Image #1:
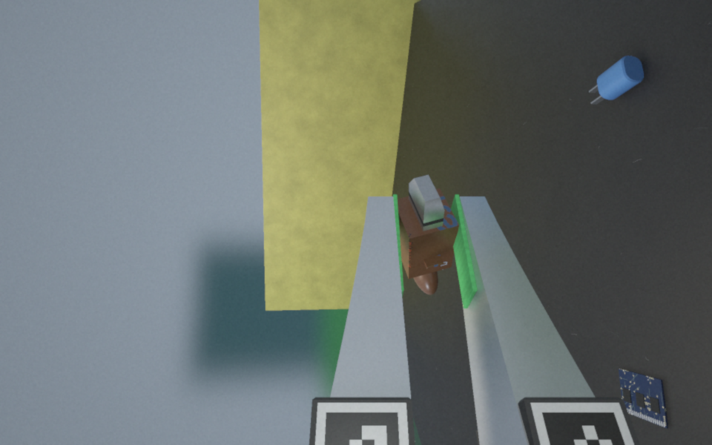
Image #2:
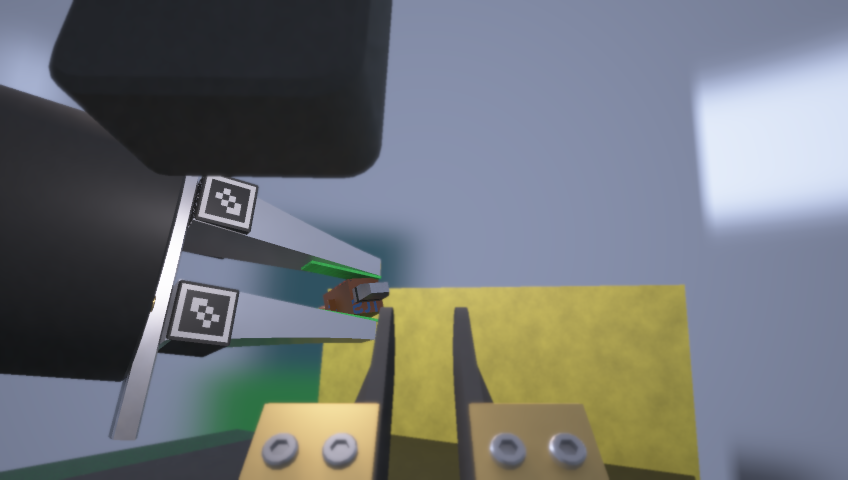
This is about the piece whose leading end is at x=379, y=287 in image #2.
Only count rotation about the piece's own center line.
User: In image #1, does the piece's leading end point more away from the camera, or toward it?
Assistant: Toward

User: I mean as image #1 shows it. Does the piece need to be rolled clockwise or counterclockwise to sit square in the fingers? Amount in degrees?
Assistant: Clockwise, 15°
